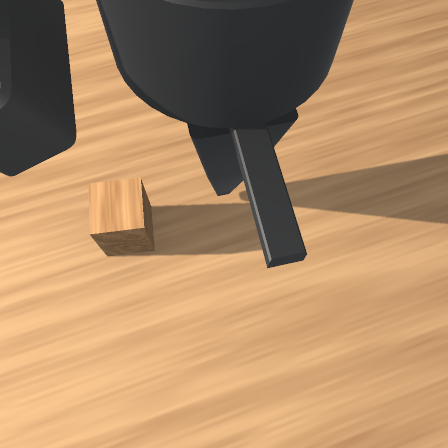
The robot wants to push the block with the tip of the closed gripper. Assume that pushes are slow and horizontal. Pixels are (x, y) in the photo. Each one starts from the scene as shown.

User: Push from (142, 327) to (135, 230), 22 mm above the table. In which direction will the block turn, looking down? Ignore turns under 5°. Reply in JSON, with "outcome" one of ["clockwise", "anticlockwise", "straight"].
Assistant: {"outcome": "anticlockwise"}

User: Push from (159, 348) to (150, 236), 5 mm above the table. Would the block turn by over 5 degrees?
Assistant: Yes.

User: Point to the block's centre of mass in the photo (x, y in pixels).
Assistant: (123, 218)
